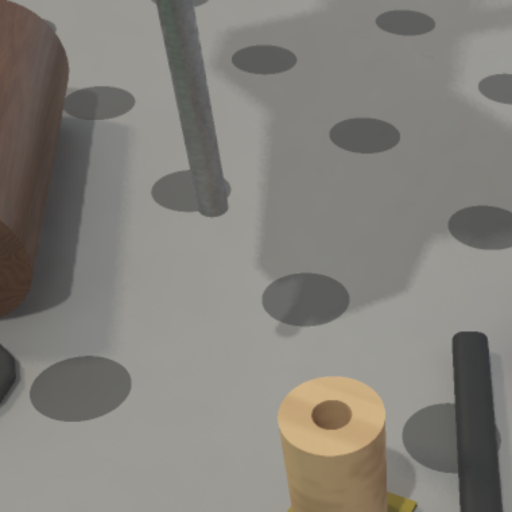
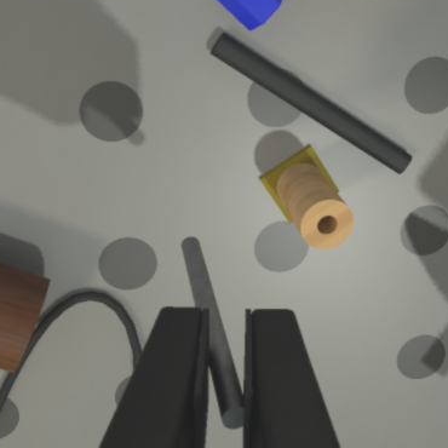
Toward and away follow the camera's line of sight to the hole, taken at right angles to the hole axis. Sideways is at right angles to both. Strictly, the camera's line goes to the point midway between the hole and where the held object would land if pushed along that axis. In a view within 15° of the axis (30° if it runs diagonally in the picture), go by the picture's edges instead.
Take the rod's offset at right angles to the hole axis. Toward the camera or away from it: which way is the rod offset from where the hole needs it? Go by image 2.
Toward
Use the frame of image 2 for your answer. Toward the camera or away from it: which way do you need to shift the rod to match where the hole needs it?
Away
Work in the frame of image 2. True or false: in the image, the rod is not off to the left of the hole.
False
